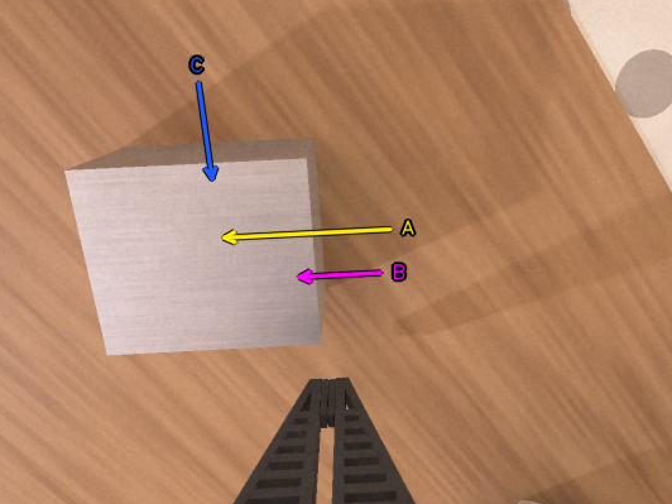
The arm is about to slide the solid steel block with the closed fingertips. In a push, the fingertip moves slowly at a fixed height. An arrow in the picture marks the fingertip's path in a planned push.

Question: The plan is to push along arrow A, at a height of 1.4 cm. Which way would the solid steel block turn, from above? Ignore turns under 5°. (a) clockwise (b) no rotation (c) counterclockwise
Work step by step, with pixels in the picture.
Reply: The push goes from (390, 229) to (224, 237).
In the picture, it goes mostly left.
The center of mass is at (217, 240).
The push's line passes through the center of mass.
Pushing left, through the center of mass, slides it with almost no turn.
Answer: b
